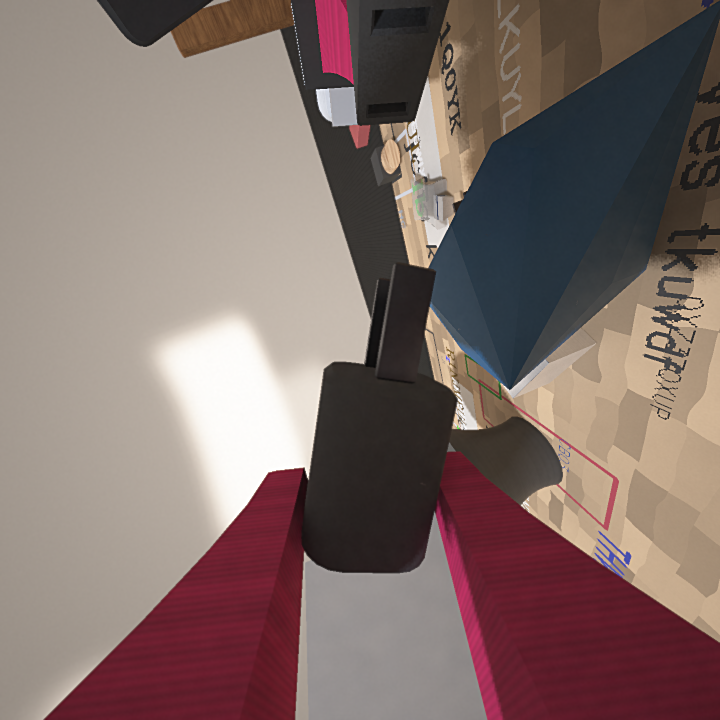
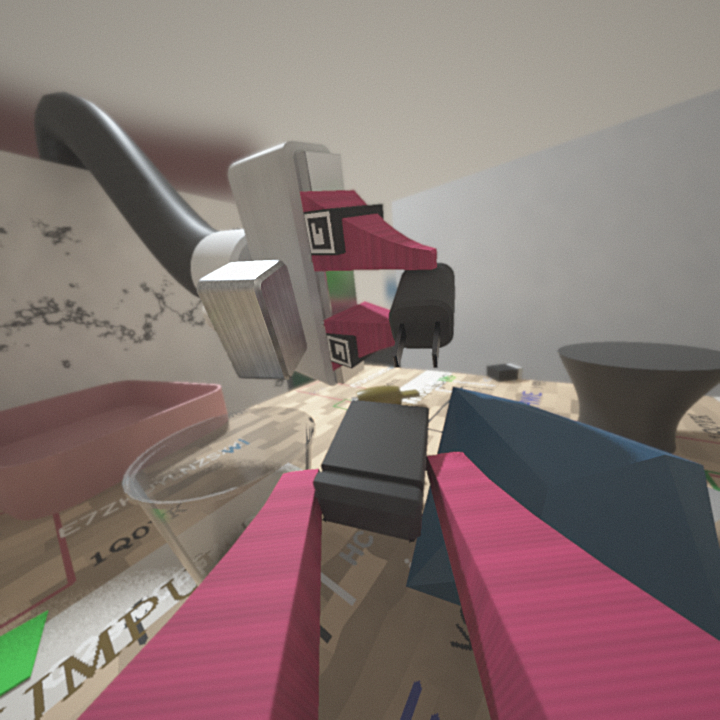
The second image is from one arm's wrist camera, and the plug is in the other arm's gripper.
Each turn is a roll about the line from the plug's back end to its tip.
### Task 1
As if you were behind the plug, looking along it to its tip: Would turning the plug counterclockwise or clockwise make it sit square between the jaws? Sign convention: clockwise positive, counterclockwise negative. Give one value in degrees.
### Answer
-5
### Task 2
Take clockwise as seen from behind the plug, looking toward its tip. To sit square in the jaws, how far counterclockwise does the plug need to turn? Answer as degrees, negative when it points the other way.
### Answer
+5
